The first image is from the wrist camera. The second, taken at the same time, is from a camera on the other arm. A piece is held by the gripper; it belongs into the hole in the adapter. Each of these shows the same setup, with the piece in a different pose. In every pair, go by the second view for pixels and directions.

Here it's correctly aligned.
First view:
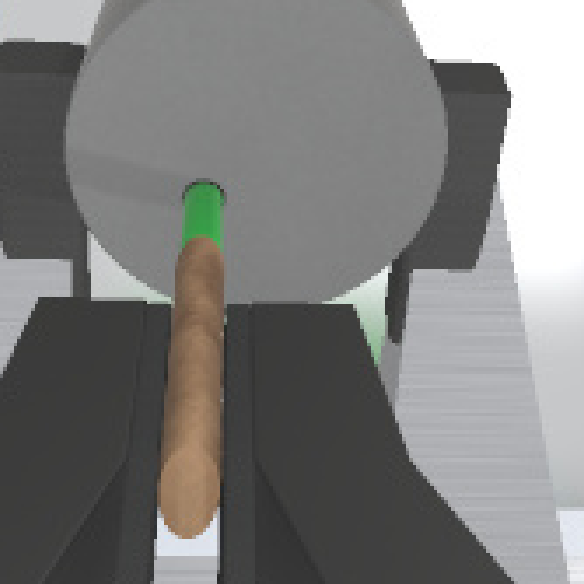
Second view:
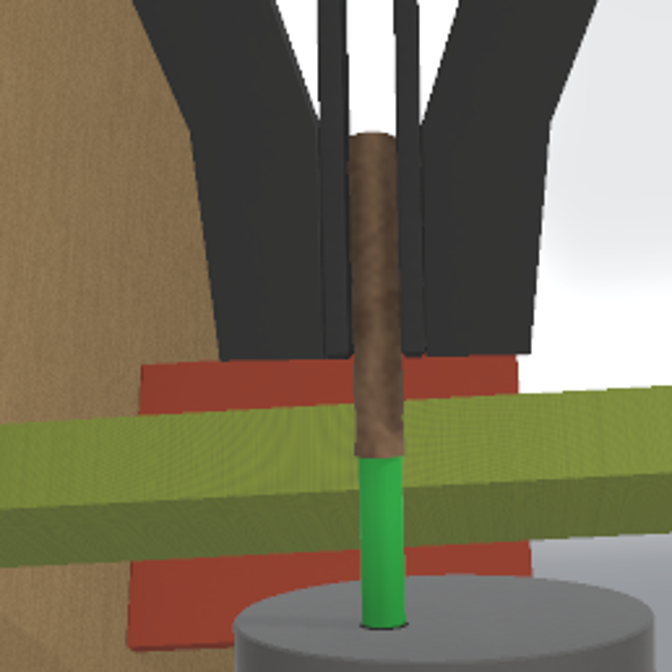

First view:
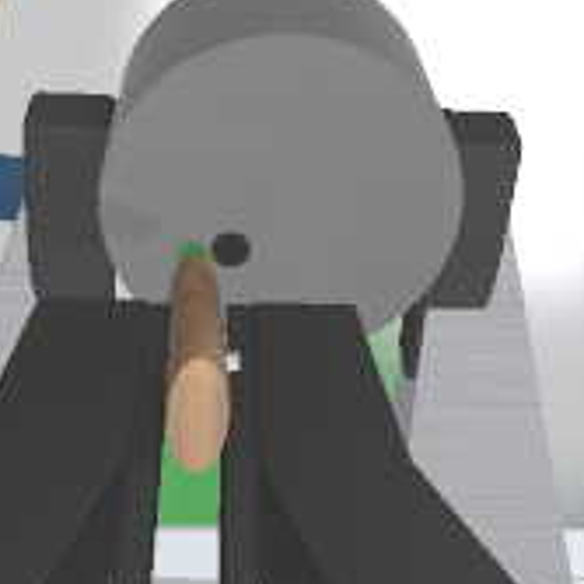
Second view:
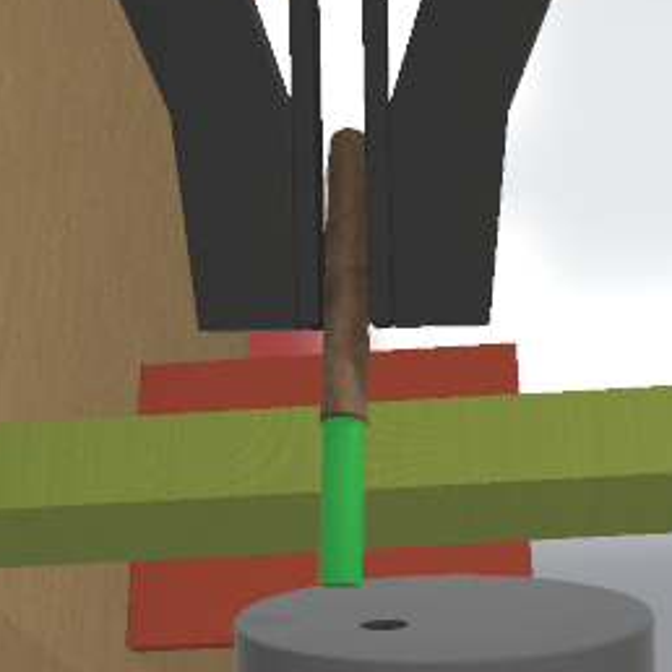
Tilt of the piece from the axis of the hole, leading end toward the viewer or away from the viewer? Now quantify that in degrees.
16.4° toward
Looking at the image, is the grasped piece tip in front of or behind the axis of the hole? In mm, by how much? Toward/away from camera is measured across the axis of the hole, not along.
0.9 mm behind

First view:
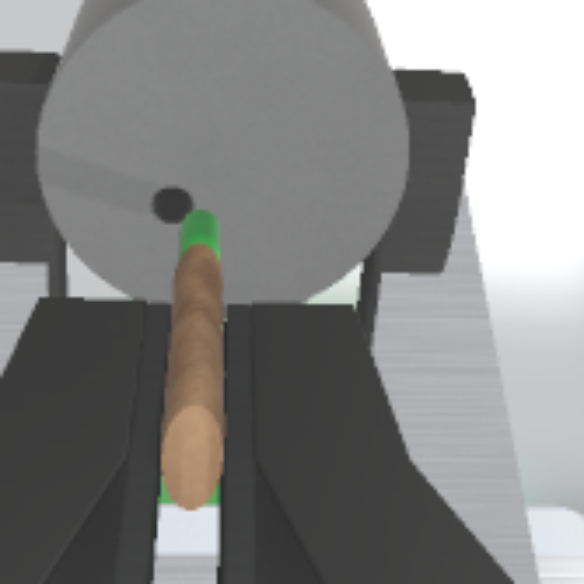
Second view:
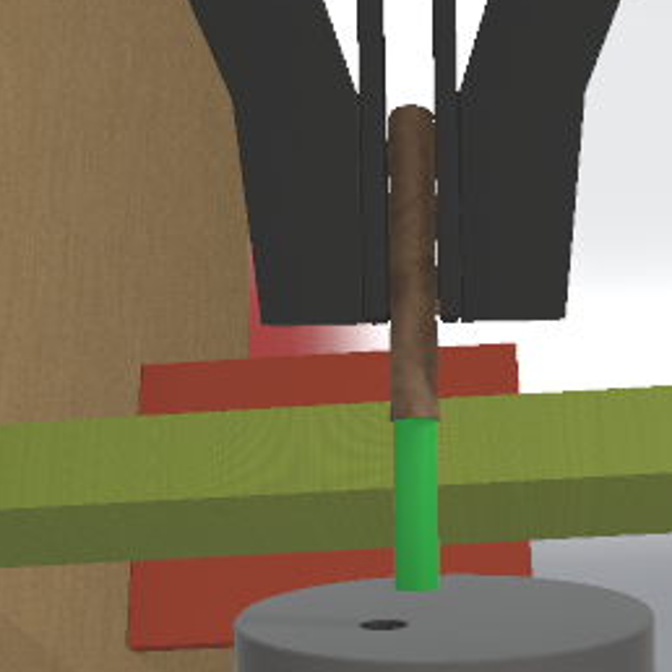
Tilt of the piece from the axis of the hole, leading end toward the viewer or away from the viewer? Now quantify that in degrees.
7.6° toward
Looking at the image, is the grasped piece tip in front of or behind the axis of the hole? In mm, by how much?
0.8 mm in front

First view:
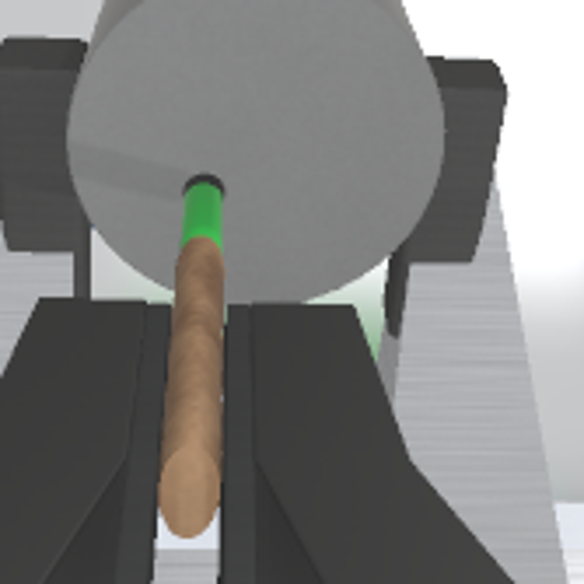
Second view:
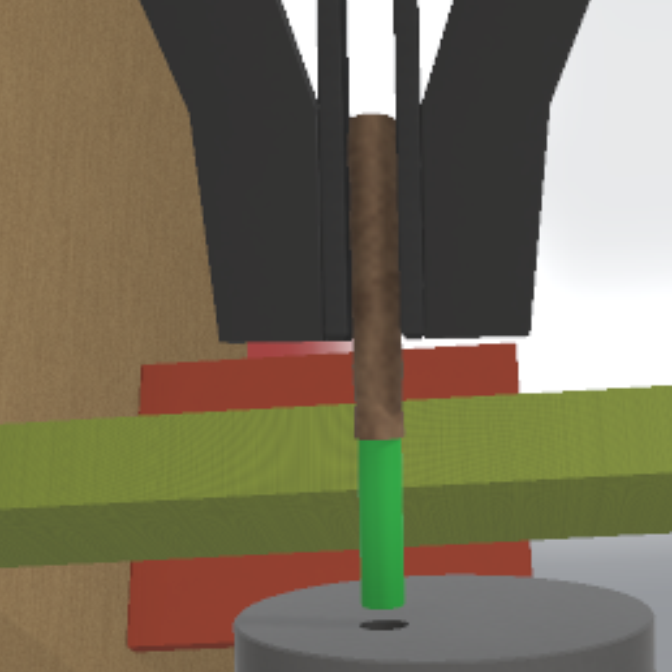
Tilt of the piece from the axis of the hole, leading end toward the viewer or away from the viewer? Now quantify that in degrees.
0.0°
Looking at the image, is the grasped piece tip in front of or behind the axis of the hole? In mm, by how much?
0.1 mm behind

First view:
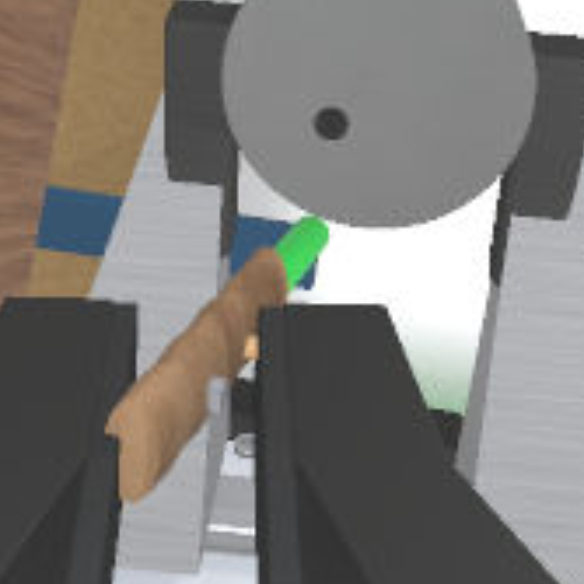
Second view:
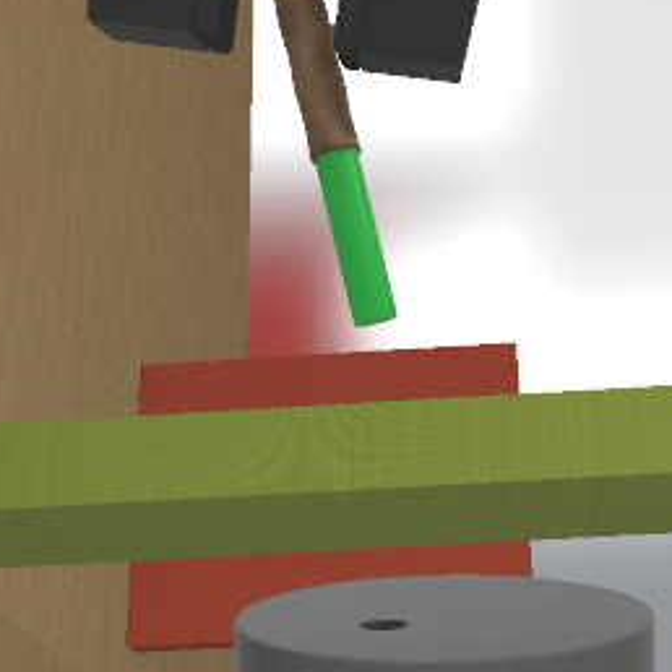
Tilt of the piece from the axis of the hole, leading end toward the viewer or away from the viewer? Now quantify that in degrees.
4.5° toward
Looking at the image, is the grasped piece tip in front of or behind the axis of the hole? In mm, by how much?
1.7 mm in front

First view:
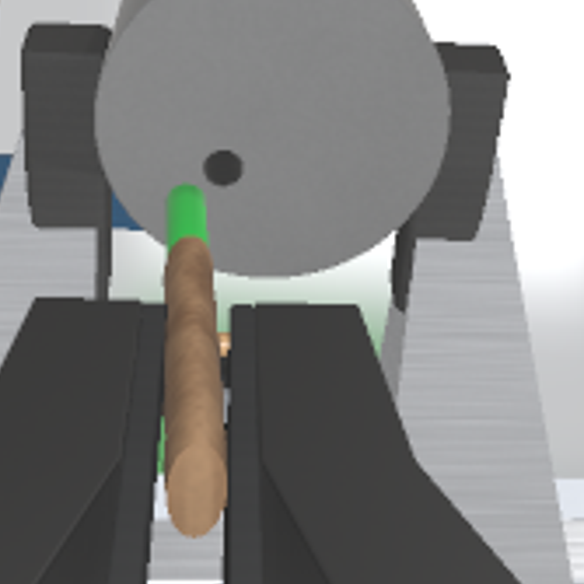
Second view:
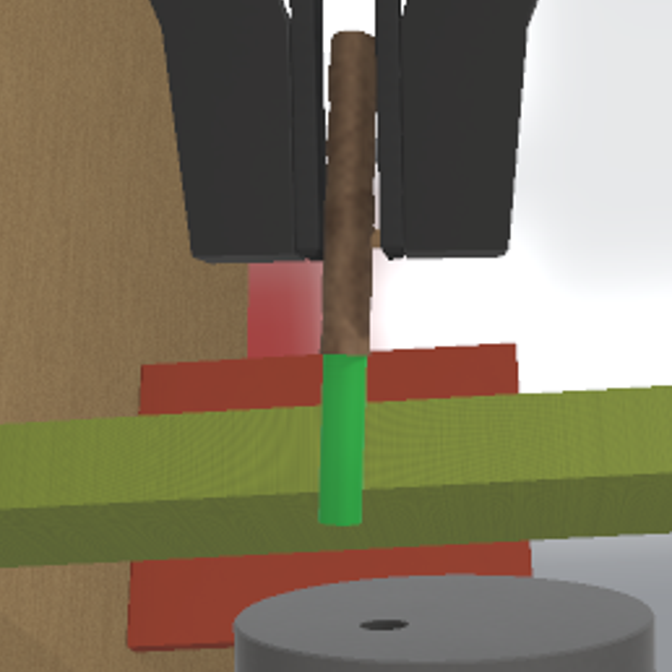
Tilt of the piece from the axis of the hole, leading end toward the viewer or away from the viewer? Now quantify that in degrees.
0.1° toward
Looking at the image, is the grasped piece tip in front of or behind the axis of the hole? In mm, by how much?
0.9 mm behind
